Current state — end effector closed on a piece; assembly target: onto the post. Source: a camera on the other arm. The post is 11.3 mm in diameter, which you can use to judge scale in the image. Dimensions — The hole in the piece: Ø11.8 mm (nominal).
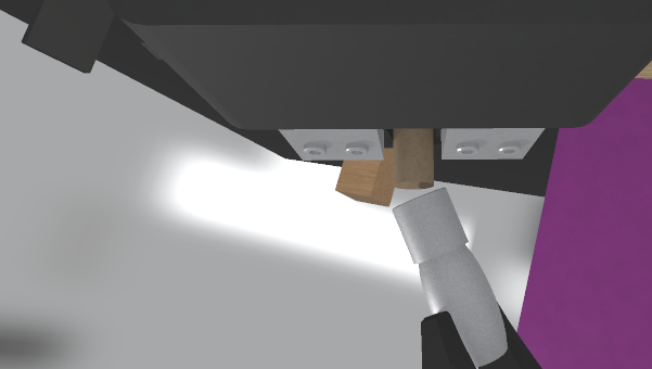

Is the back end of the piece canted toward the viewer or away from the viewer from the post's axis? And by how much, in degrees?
5.5 degrees away
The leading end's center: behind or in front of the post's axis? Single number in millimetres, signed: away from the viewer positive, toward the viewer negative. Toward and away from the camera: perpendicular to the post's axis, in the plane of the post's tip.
1.5
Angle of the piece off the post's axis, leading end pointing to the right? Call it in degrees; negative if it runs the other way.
-22.1
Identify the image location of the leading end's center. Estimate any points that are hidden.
[418, 198]
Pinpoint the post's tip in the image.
[413, 185]
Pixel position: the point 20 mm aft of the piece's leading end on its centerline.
[446, 265]
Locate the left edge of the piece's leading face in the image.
[391, 209]
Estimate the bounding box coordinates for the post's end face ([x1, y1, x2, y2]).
[393, 181, 433, 189]
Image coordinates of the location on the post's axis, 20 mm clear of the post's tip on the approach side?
[413, 259]
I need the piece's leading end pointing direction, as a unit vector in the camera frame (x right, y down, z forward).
[-0.38, -0.92, 0.05]
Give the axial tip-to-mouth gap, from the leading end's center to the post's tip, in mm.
3.3
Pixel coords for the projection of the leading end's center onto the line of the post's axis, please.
[413, 197]
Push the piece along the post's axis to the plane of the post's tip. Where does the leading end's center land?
[418, 186]
